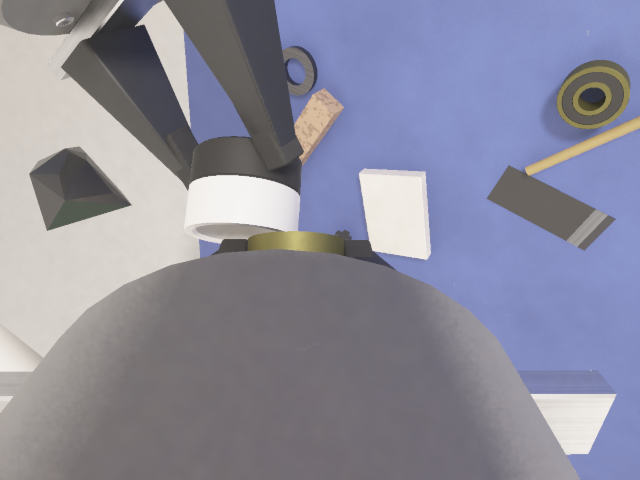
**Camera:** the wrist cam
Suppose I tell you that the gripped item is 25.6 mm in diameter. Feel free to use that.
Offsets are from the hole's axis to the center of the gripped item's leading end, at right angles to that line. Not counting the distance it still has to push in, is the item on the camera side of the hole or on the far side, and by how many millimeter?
On the camera side, 11 mm.
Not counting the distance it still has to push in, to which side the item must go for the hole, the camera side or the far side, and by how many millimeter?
To the far side, 11 mm.
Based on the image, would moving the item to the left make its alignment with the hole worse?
No
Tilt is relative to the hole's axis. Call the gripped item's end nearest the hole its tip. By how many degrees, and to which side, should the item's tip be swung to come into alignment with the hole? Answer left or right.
2.8 degrees, right
